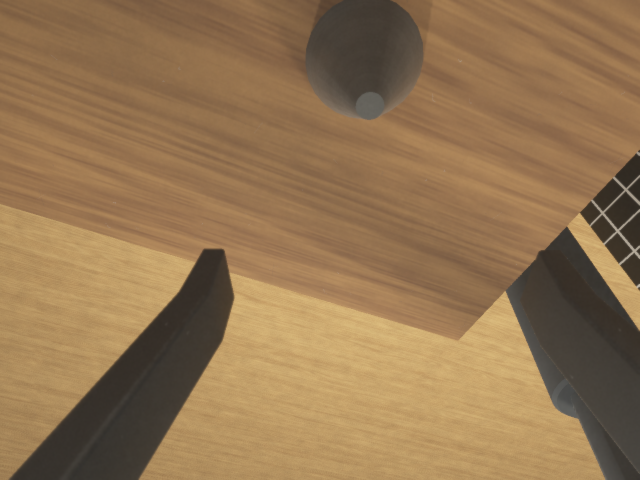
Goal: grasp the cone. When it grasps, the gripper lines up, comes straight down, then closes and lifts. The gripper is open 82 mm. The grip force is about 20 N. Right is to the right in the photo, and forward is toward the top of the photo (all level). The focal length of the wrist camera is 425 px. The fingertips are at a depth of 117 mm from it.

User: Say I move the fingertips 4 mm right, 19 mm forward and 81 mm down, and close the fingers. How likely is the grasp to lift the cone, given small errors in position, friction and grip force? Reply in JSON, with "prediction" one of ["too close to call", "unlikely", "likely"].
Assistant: {"prediction": "too close to call"}
